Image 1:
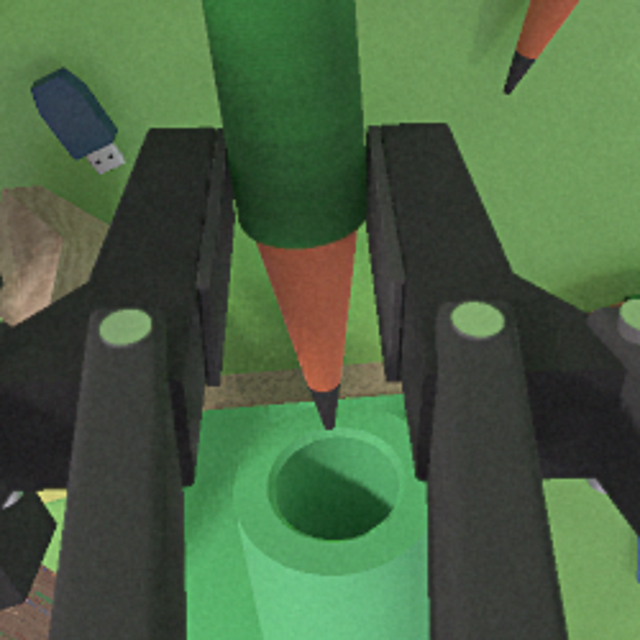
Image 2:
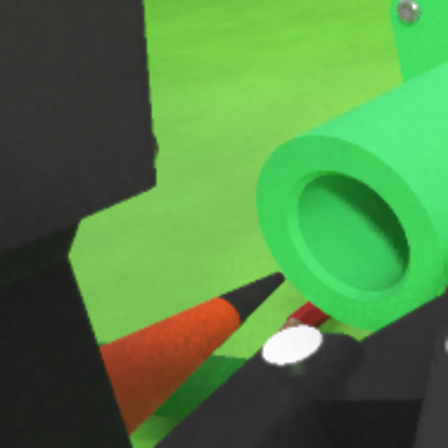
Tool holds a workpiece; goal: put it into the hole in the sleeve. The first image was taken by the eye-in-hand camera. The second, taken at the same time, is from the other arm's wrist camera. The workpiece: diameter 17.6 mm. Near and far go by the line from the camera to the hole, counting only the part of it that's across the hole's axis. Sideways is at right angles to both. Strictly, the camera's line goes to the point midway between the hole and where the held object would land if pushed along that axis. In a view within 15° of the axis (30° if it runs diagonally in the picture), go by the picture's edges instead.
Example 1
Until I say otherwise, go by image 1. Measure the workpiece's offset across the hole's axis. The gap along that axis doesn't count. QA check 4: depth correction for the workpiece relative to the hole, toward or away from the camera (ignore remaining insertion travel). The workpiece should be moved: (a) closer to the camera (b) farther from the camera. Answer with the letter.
b
